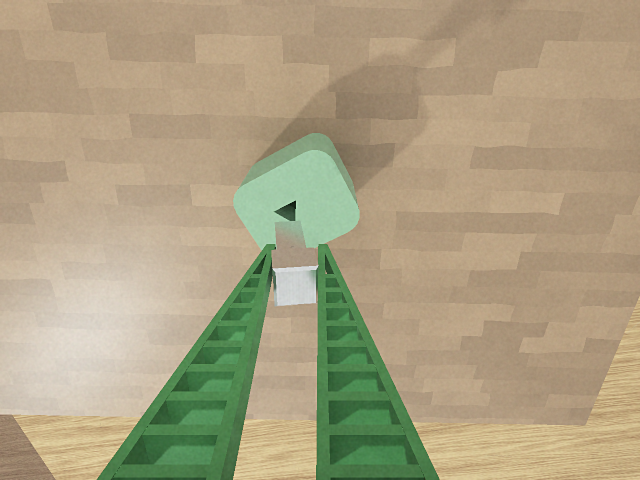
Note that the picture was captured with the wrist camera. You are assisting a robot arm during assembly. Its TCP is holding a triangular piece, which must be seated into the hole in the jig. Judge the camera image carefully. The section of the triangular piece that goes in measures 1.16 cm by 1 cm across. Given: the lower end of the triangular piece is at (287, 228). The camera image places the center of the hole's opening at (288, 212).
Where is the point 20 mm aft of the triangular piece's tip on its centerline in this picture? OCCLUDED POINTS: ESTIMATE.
(290, 249)
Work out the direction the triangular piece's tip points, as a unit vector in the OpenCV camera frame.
[-0.13, -0.45, 0.88]
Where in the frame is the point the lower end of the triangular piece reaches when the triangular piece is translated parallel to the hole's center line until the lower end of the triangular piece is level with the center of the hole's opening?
(291, 207)
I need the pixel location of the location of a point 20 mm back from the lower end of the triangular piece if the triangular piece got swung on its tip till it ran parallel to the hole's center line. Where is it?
(283, 247)
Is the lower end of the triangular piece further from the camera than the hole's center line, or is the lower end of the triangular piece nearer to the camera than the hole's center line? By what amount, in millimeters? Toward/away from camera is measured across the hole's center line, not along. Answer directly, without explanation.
2.8 mm nearer
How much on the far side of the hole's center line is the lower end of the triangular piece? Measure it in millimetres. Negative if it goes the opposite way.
-2.8
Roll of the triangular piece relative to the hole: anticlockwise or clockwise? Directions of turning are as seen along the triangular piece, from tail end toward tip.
clockwise
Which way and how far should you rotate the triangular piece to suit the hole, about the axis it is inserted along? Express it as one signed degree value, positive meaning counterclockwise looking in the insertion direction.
+28.1°
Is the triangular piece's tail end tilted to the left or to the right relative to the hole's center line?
right
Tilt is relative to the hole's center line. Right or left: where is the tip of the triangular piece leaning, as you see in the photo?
left
